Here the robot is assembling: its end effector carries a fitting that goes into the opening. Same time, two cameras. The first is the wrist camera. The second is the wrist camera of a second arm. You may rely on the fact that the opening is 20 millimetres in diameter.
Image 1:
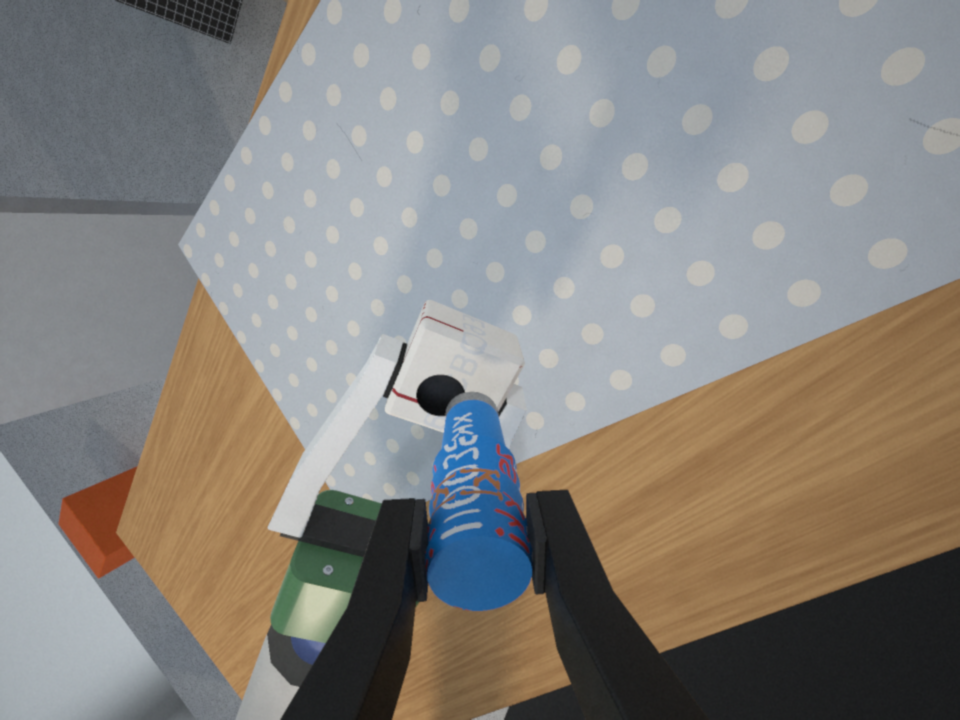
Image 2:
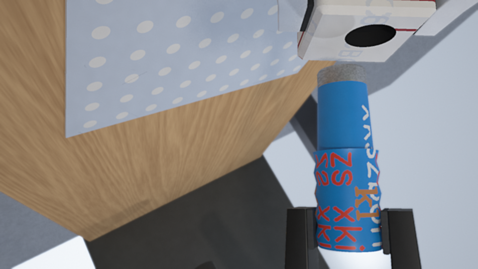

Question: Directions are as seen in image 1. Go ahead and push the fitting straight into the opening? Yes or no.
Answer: No. Tilt the fitting's tail end 3.7° away from the camera, pivoting on its tip. Move the fitting 12.1 mm left and 0.7 mm away from the camera. Then guide it straight in.
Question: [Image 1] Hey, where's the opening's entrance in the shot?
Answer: [440, 396]
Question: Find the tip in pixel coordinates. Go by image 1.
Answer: [471, 413]
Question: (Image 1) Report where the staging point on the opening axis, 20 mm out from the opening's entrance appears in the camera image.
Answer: [439, 425]
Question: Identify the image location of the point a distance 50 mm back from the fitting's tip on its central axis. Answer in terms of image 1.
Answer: [476, 508]
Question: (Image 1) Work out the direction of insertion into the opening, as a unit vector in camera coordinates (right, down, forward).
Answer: [-0.04, -0.47, 0.88]
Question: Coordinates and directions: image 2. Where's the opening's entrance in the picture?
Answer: [369, 36]
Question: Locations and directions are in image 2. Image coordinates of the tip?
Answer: [340, 71]
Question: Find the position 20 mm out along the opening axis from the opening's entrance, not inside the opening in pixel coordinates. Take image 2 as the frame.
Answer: [372, 82]
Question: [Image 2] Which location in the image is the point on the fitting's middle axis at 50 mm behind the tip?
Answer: [346, 192]
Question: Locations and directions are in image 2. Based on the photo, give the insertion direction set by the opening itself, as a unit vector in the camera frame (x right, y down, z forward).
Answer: [0.03, -0.98, 0.21]
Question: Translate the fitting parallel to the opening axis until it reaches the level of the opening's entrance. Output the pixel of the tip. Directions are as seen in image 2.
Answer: [339, 41]
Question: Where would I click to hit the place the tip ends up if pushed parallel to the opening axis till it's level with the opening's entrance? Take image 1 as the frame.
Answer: [470, 394]
